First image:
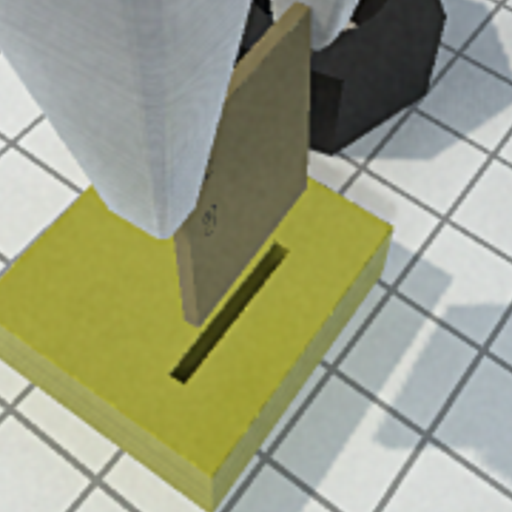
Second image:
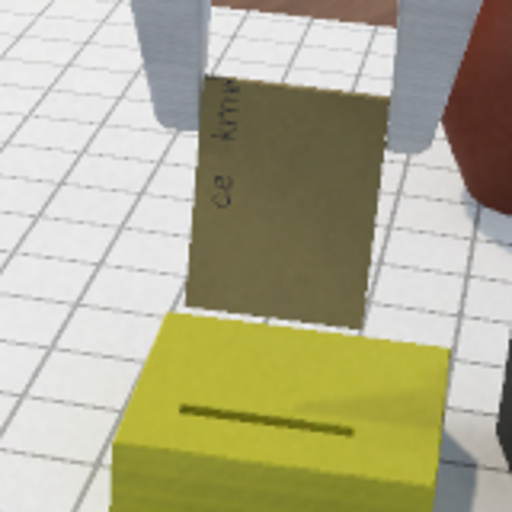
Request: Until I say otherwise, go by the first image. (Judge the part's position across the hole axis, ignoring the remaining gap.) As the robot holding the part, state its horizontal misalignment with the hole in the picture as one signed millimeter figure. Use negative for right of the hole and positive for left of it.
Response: -2 mm
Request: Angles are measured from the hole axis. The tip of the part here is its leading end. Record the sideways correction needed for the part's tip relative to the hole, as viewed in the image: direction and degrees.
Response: Left, 4°
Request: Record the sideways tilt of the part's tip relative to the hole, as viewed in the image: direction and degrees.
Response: Right, 4°
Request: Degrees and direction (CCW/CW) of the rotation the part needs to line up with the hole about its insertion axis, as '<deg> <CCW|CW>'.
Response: 2 CW
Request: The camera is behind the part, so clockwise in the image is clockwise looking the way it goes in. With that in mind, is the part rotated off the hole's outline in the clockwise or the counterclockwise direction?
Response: It's rotated off in the counterclockwise direction.
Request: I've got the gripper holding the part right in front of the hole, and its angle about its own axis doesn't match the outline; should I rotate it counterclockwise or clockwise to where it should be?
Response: Rotate it 2° clockwise.
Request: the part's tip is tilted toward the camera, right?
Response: yes
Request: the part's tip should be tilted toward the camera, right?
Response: no
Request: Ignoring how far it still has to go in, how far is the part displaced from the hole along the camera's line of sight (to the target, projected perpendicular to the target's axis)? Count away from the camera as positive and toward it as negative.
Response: -1 mm
